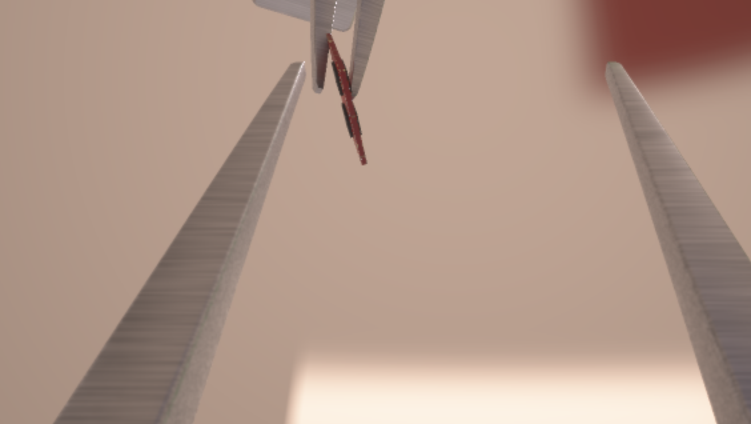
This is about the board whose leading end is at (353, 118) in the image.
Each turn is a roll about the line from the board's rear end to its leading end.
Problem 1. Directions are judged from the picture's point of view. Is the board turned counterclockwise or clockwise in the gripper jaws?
counterclockwise
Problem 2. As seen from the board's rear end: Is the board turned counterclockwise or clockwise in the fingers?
clockwise
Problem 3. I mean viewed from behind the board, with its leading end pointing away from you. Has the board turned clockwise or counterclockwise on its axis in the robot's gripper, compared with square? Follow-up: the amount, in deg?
clockwise, 31 degrees
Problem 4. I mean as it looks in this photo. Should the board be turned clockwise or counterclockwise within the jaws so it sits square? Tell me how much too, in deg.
clockwise, 31 degrees
